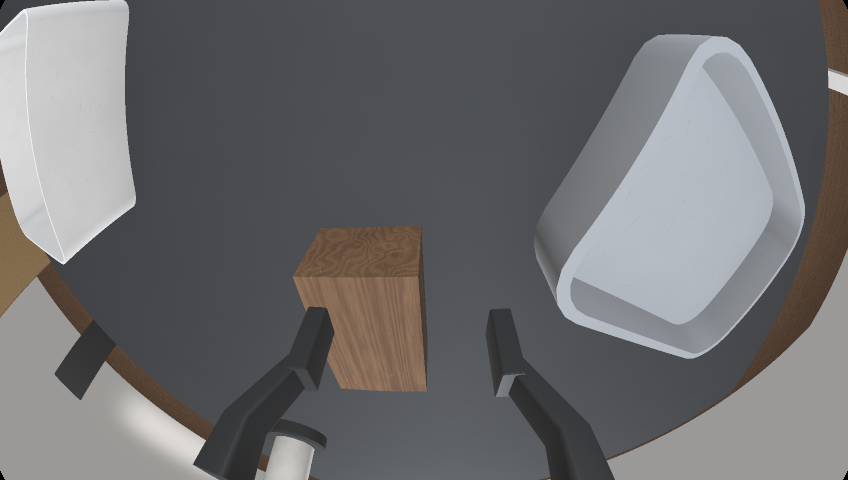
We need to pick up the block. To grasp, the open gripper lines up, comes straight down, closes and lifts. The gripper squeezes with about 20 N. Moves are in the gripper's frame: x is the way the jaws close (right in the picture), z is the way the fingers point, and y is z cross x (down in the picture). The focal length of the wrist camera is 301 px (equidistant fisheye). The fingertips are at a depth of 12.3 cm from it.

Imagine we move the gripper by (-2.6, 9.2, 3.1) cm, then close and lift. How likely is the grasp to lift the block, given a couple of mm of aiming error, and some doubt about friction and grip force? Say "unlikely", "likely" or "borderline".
unlikely

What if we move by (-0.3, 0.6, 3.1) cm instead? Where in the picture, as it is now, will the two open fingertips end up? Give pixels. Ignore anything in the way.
(343, 285) and (472, 285)

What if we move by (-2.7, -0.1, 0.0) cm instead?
(278, 314) and (424, 321)

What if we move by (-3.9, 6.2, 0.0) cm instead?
(295, 383) and (403, 393)

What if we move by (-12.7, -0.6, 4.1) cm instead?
(181, 252) and (254, 253)

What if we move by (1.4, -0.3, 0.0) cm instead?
(361, 317) and (520, 316)

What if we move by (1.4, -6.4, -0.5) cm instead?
(329, 184) and (554, 183)

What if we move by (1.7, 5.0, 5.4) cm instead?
(392, 313) and (492, 312)
